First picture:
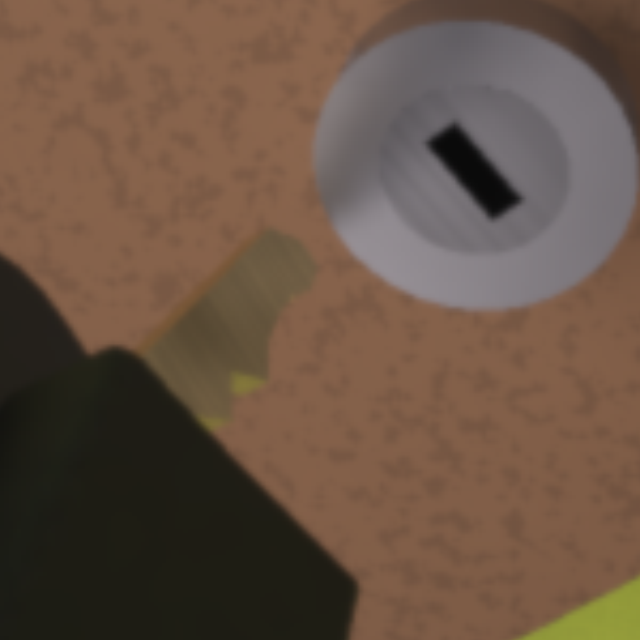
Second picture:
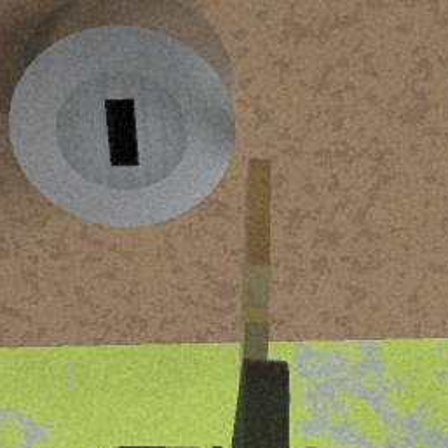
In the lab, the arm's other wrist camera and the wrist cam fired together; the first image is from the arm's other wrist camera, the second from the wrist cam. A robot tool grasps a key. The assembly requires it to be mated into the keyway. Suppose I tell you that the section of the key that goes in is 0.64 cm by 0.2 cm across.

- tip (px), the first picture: (297, 260)
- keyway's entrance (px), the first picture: (474, 171)
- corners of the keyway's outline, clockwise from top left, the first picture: (423, 142), (456, 120), (524, 200), (492, 221)
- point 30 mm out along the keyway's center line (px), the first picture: (412, 438)
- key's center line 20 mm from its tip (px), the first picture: (193, 379)
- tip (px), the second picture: (259, 166)
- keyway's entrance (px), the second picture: (122, 133)
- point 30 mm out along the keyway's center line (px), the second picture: (101, 352)
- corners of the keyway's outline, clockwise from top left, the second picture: (104, 99), (134, 98), (139, 165), (110, 166)
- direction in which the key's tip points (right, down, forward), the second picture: [0.07, -0.86, 0.50]
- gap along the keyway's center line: 2.6 mm
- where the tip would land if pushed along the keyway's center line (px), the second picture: (258, 150)
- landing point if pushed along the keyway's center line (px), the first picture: (305, 241)
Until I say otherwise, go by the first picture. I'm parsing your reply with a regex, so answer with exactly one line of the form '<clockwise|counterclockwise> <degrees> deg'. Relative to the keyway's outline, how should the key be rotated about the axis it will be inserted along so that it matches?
counterclockwise 5 deg
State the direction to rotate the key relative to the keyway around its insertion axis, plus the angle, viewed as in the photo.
counterclockwise, 5°
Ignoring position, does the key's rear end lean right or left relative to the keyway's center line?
left
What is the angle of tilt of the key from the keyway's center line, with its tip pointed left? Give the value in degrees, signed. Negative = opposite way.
-7
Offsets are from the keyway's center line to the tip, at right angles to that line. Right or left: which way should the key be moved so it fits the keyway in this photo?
right
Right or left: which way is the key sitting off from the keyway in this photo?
left
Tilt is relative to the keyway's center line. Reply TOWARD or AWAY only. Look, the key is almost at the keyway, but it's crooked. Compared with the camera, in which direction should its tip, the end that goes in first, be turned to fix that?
TOWARD
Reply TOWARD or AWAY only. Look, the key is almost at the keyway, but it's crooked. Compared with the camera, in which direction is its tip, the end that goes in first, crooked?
AWAY
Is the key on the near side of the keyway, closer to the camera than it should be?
No
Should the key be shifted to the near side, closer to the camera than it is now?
Yes
